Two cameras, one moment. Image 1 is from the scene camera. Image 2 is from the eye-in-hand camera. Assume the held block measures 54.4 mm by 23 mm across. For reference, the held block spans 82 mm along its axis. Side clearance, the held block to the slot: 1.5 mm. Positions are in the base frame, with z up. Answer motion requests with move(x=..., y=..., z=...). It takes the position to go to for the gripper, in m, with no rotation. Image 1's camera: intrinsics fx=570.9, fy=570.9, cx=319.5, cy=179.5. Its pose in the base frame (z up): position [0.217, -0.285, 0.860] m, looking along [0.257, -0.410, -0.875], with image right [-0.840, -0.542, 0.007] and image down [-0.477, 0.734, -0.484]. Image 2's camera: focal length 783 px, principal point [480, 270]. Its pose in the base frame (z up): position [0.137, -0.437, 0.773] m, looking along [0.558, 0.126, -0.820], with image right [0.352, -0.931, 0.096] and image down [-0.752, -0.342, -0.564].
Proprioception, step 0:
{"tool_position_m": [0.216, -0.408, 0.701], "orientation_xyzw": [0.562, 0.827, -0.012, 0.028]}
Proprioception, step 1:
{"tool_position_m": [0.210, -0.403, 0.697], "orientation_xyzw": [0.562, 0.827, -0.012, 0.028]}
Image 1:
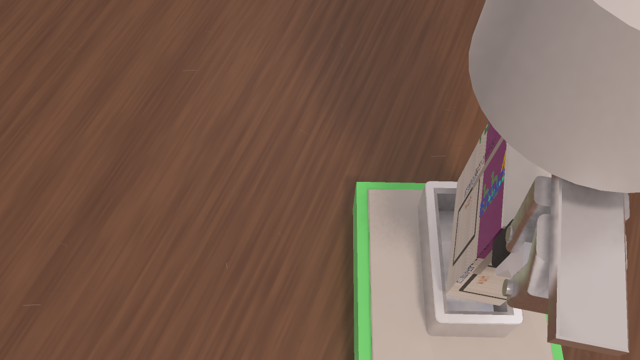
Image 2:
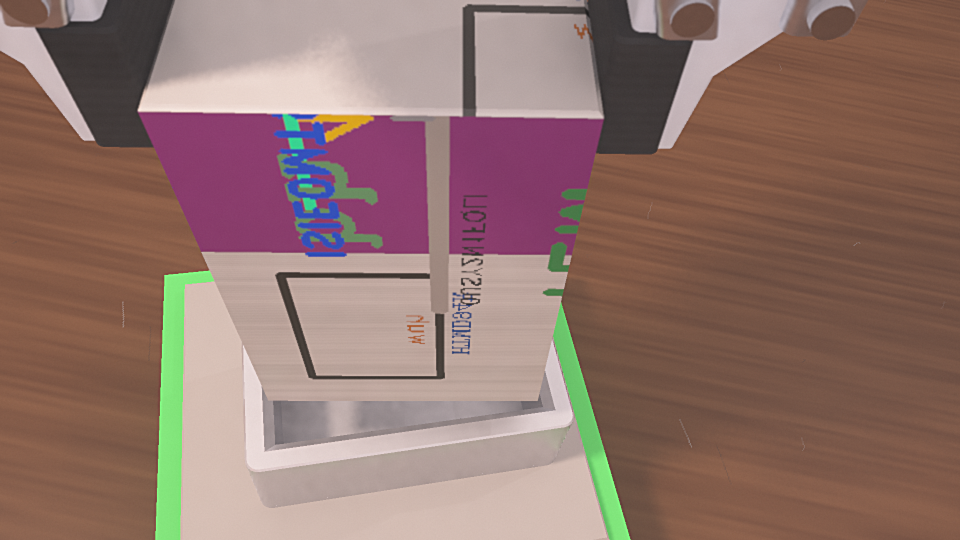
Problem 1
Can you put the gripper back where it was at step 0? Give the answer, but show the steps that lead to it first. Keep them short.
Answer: Now at [0.210, -0.403, 0.697]
Move by [0.006, -0.005, 0.004]
x: 0.210 + 0.006 = 0.216
y: -0.403 - 0.005 = -0.408
z: 0.697 + 0.004 = 0.701
Final answer: move(x=0.216, y=-0.408, z=0.701)
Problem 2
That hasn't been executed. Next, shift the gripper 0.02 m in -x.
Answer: move(x=0.190, y=-0.403, z=0.697)
